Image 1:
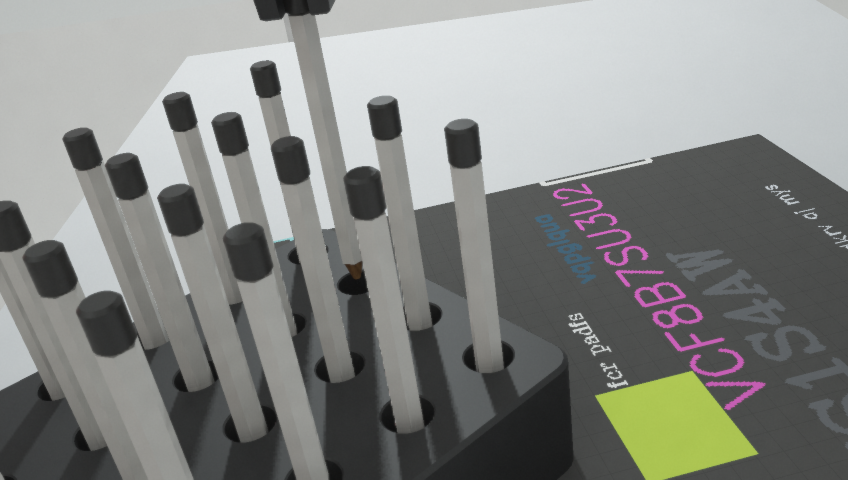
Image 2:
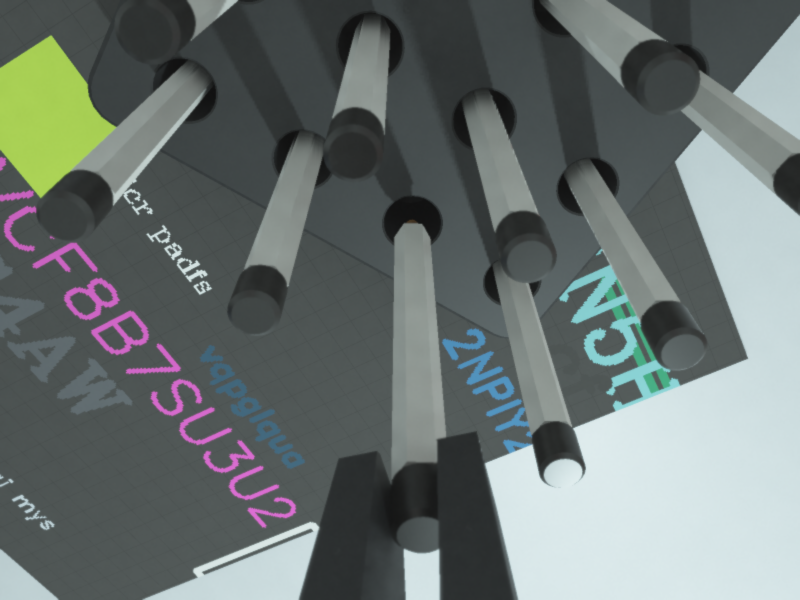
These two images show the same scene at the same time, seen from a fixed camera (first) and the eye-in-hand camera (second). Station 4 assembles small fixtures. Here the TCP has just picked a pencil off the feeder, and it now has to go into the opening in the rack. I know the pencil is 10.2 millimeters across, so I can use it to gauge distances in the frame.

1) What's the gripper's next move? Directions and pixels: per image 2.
It's lined up and straight, so push it straight in.
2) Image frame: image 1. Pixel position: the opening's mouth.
(358, 281)
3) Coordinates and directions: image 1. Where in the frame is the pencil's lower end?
(358, 283)
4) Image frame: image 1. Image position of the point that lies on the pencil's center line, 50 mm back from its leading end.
(335, 174)
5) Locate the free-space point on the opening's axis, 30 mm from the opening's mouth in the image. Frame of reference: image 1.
(345, 218)
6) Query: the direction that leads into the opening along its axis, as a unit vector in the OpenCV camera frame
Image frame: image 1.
[0.13, 0.85, 0.51]
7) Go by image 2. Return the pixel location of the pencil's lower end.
(411, 220)
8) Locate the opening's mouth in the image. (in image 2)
(412, 223)
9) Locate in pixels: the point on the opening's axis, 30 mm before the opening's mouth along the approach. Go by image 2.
(413, 269)
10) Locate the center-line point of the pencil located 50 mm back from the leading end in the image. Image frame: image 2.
(414, 303)
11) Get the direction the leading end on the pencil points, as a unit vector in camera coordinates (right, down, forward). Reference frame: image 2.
[0.00, -0.50, 0.86]
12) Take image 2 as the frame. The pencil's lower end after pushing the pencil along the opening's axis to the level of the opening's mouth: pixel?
(411, 220)
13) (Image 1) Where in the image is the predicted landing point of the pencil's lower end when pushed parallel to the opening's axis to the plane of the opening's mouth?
(358, 283)
